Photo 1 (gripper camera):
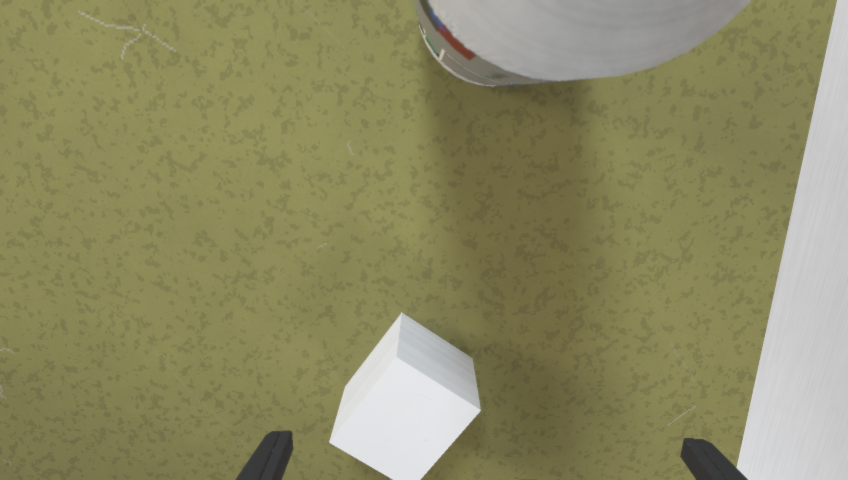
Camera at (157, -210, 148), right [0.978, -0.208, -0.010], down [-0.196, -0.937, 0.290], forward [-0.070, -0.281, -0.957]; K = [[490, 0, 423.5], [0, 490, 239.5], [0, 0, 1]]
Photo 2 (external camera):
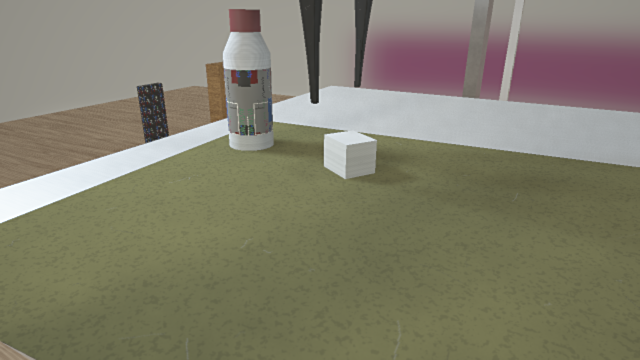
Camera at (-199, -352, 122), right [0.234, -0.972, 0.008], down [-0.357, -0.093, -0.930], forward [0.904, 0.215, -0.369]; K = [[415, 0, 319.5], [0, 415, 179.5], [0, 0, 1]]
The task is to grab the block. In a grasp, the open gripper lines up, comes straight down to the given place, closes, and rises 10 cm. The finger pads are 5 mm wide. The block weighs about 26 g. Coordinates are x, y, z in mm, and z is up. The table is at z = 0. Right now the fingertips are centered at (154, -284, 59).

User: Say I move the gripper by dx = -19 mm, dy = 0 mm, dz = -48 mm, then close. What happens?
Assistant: A finger catches its edge, and pushes it aside.

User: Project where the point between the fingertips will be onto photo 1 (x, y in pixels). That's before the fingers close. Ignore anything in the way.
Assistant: (408, 347)
